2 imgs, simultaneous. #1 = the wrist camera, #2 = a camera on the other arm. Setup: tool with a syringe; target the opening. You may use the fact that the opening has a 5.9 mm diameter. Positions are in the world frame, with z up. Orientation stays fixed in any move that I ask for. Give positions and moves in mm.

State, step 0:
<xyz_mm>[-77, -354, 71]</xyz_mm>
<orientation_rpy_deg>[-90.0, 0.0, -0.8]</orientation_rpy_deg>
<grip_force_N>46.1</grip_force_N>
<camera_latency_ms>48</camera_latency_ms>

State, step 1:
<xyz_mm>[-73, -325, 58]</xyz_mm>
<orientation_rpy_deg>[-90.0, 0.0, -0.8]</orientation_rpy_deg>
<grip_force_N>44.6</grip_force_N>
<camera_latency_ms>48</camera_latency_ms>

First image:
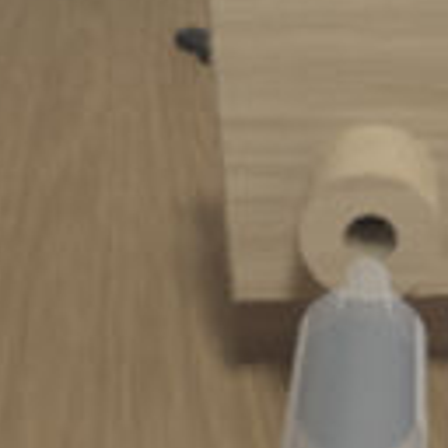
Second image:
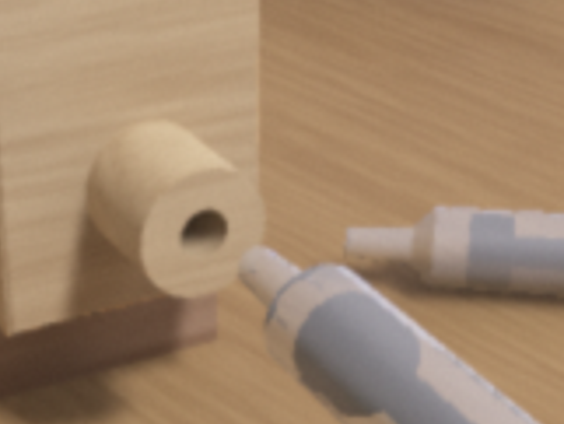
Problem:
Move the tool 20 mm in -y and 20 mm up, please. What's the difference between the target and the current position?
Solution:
[0, -20, 20]
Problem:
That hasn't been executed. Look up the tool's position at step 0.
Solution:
[-77, -354, 71]
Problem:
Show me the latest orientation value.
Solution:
[-90.0, 0.0, -0.8]
